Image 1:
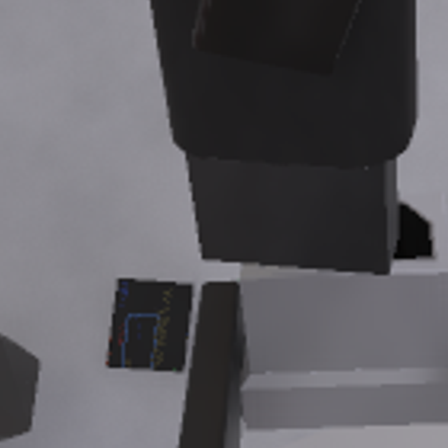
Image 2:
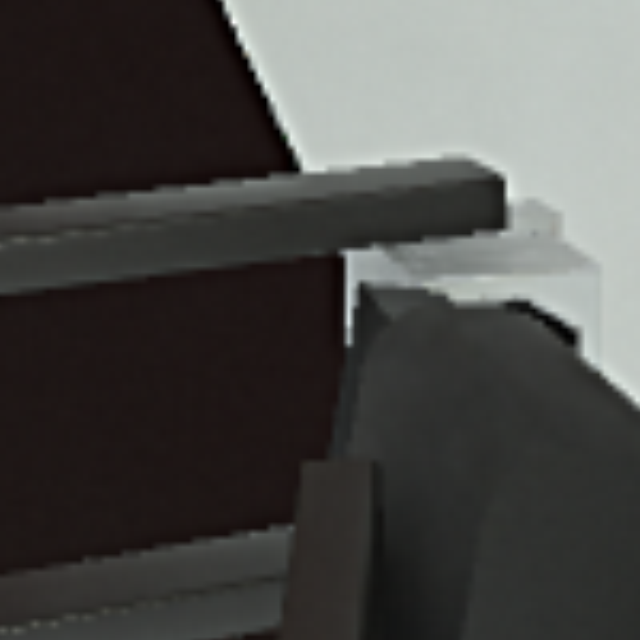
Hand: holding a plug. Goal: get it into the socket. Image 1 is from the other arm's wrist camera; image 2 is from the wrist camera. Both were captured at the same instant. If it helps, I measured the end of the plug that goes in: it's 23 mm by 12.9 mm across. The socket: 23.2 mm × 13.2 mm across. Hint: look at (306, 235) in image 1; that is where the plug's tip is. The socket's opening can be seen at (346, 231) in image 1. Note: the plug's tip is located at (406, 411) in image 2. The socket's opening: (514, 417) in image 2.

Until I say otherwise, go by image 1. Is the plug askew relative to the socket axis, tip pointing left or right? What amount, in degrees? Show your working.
Tip at (306, 235)
20 mm back along its center line: (294, 97)
If it were straight, that would be at (295, 96)
The difference has a component of 1.3 px left
At about 8.73 px/mm, that's 1.3 / 8.73 = 0.1 mm
Its tail end leans asin(0.1 / 20) = 0° that way
Answer: 0°
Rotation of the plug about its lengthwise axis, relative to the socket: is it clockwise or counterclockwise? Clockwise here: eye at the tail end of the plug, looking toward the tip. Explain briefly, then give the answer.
Across its tip, its midline runs from (217, 228) to (397, 243)
Matched to the socket, that would run from (214, 239) to (398, 232)
So it's rolled about 11° clockwise
Answer: clockwise
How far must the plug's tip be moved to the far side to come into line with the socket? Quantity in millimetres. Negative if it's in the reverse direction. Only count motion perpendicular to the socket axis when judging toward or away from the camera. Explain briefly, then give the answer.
Image 1: tip at (306, 235), socket at (346, 231)
Image 2: tip at (406, 411), socket at (514, 417)
Let g be the gap along the axis, d the offset away from image 1's camera, and s the offset to the right in image 1
s ≈ -5.4 mm
In image 1 it looks -0.2 mm out along the axis: 0.8 g + 0.6 d + 0.01 s = -0.2
In image 2 it looks 6.5 mm across the axis (down is positive): -0.78 d + 0.62 s = 6.5
Solving: g = 9.3 mm, d = -12.6 mm
Answer: 12.6
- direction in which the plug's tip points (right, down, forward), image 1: [0.03, 0.85, 0.53]
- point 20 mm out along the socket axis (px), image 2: (578, 481)
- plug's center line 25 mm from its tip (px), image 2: (474, 498)
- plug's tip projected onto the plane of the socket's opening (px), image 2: (383, 384)
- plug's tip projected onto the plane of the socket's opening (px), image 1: (310, 292)
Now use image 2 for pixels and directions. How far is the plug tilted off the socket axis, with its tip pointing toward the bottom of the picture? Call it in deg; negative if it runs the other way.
0
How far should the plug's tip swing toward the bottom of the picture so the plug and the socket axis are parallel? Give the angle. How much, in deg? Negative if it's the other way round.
0
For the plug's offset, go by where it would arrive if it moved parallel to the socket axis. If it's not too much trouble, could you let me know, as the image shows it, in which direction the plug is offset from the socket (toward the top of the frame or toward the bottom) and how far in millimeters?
Toward the top of the frame, 4.5 mm
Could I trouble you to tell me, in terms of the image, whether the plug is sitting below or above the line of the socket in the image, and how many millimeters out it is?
Above, 4.5 mm
